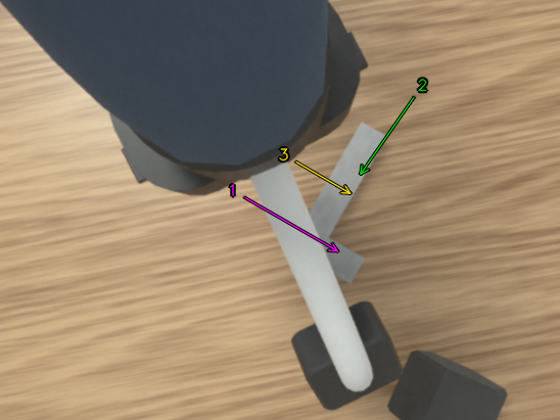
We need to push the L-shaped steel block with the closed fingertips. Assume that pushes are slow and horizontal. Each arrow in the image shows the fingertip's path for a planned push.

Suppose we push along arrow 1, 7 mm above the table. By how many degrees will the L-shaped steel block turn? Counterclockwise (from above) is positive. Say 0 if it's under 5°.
35
